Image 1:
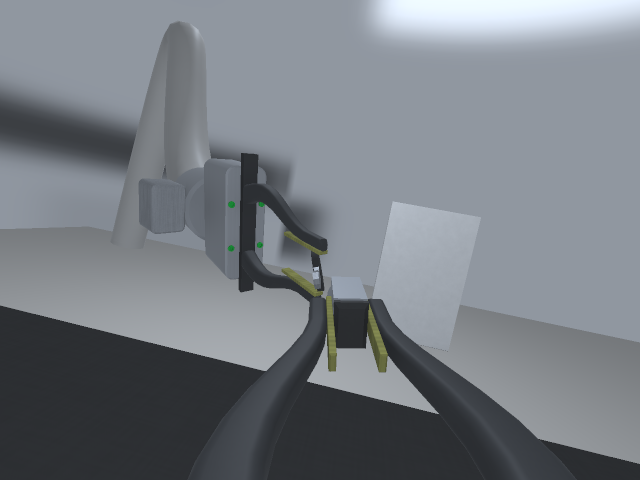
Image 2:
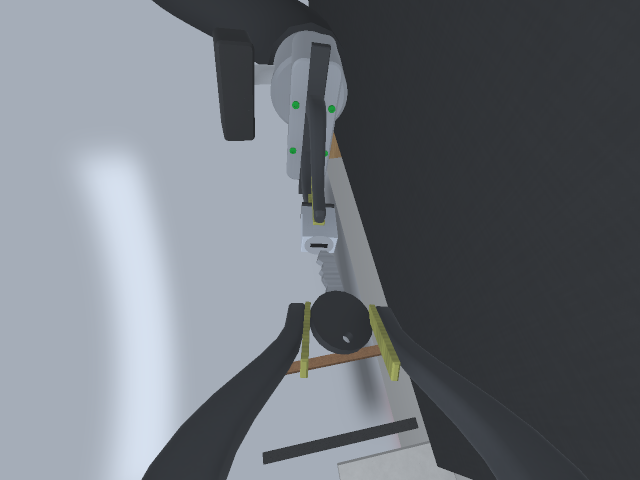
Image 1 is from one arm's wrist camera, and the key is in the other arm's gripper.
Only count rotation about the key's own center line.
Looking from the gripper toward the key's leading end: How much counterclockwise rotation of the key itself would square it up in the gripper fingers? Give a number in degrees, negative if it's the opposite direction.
+16

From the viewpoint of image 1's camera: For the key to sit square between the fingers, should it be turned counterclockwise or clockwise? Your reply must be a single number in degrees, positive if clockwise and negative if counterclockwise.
+16

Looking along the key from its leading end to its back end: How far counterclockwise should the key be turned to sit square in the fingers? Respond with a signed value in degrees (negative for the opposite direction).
-16

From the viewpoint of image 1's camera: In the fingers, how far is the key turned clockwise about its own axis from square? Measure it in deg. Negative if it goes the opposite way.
-16
